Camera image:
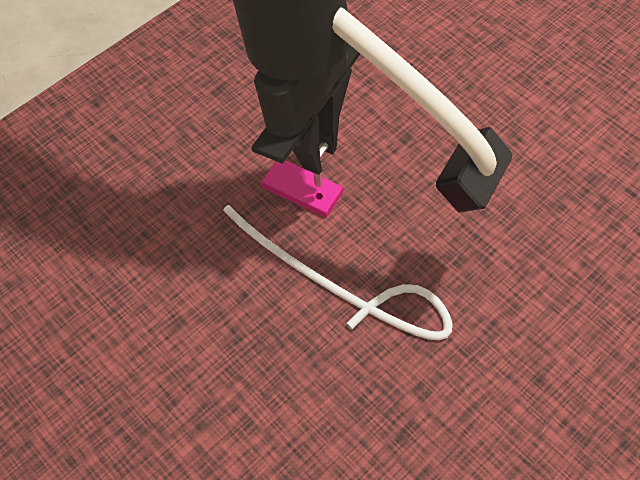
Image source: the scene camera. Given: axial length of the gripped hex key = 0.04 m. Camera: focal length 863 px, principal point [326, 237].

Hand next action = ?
It's lined up and straight, so guide it straight in.
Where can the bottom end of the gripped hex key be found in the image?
[318, 184]
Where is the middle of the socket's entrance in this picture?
[319, 196]
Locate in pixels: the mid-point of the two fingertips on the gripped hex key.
[320, 160]
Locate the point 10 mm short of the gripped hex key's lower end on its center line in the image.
[318, 177]
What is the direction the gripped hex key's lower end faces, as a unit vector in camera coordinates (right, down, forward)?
[0.03, 0.49, 0.87]
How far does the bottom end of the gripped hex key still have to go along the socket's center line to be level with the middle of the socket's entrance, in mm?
18.1 mm
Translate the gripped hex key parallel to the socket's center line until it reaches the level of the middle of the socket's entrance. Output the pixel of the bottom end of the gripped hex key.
[319, 196]
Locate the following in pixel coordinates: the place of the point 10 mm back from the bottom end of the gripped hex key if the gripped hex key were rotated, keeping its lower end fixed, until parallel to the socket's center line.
[318, 177]
